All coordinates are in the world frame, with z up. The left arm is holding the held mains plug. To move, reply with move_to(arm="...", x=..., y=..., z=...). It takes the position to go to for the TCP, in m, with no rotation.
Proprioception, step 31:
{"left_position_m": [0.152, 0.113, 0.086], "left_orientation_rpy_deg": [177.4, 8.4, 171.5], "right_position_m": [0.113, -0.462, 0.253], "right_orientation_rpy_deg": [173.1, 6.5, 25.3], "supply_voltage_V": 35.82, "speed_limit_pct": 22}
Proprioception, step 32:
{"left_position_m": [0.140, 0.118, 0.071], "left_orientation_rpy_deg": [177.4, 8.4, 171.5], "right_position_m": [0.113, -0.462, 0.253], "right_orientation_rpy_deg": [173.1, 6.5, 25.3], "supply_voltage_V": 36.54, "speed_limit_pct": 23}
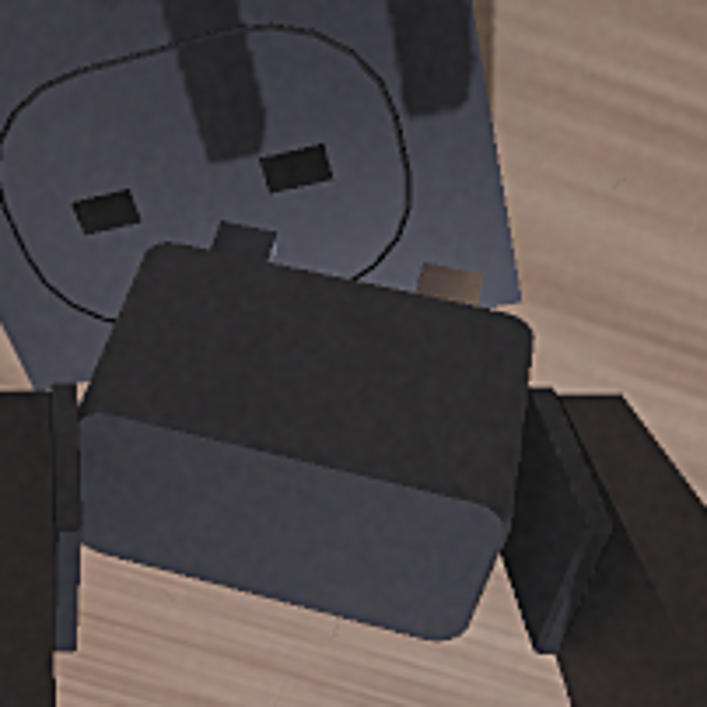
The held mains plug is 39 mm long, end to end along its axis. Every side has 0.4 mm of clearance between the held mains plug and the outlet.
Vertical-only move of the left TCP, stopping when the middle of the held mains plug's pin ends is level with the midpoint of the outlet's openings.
move_to(arm="left", x=0.140, y=0.118, z=0.064)

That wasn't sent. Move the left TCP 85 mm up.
move_to(arm="left", x=0.140, y=0.118, z=0.156)
